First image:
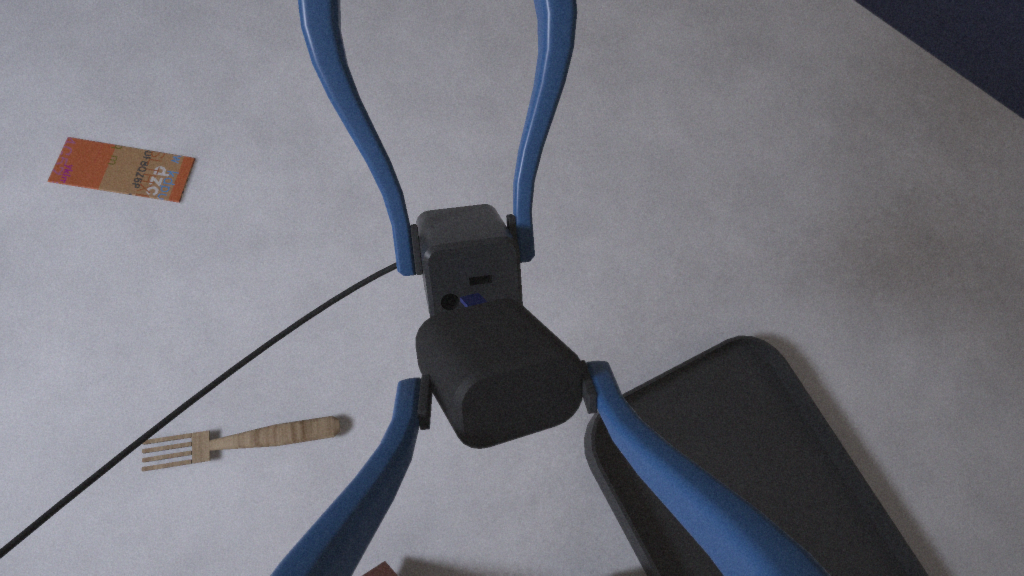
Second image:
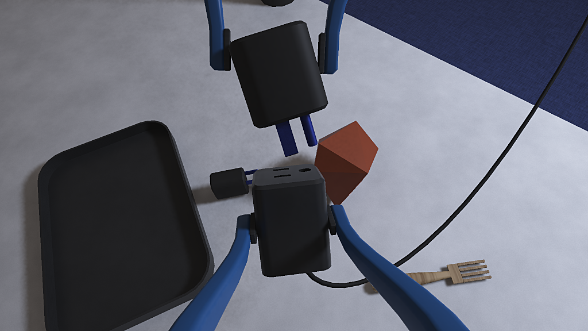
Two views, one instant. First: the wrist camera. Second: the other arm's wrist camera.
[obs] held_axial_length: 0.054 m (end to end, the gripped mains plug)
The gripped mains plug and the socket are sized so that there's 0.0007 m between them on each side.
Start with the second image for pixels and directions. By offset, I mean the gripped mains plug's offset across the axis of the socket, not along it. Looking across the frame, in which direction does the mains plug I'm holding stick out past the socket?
To the right.

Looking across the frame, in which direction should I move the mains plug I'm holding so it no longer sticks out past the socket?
To the left.

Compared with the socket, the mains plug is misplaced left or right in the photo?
Right

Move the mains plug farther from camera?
No

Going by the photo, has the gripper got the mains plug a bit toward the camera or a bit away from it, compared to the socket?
A bit away from the camera, 1.7 mm.

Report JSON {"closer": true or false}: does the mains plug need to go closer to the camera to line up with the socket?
{"closer": true}

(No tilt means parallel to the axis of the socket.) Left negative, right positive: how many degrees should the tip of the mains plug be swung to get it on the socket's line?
-11°
